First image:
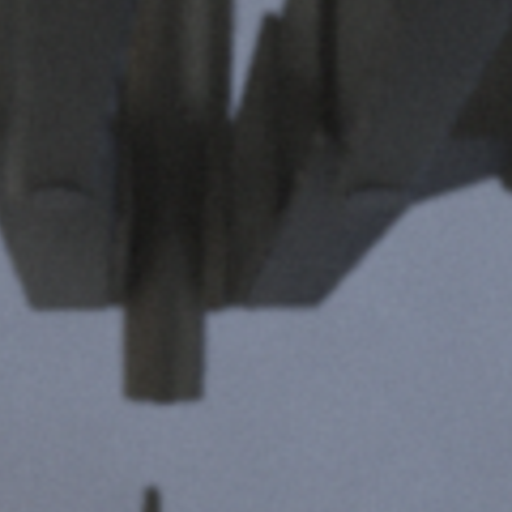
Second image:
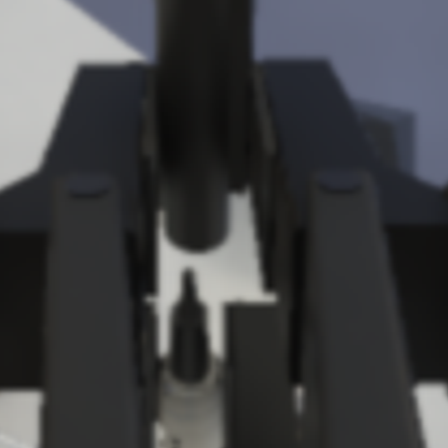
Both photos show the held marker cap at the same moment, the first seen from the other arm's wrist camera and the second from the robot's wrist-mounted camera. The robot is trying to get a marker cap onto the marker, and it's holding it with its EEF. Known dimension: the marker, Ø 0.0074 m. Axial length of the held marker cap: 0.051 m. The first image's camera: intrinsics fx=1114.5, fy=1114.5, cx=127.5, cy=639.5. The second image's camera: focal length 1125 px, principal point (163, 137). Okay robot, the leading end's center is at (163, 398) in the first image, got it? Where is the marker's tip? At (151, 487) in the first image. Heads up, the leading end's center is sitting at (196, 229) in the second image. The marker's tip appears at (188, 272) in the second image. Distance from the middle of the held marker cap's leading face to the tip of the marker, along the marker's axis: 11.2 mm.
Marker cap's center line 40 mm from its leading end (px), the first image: (167, 32)
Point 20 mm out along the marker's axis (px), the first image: (153, 324)
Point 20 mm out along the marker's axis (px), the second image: (187, 185)
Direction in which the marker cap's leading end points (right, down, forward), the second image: [0.02, 0.72, 0.69]
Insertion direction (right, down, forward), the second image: [0.02, 0.72, 0.69]
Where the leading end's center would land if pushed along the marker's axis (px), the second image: (196, 276)
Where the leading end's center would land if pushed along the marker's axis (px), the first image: (162, 488)
